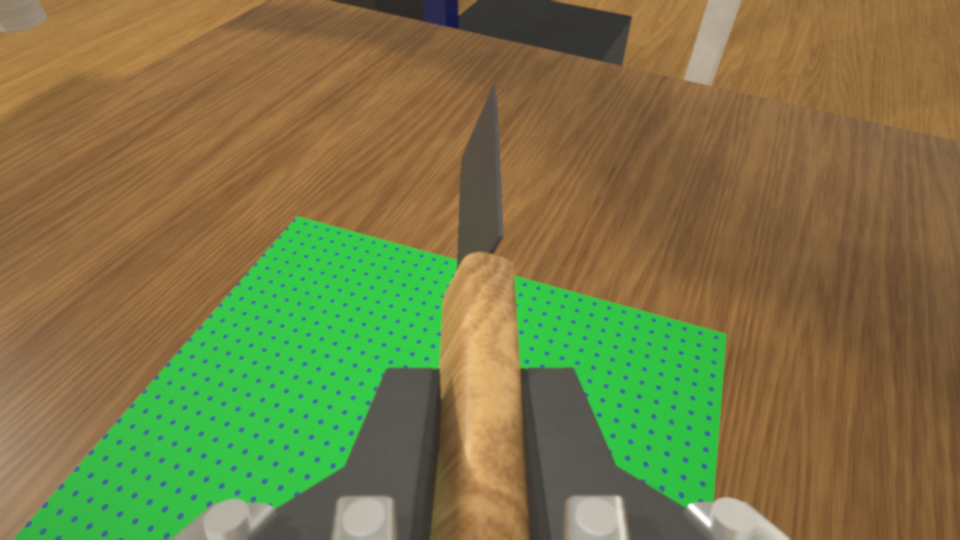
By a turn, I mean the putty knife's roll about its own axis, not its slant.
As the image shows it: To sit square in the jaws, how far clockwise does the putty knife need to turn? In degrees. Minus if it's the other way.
-21.3
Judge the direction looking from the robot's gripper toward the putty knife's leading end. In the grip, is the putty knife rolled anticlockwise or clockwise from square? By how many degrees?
21.3° clockwise
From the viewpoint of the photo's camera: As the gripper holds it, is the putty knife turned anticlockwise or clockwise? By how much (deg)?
21.3° clockwise
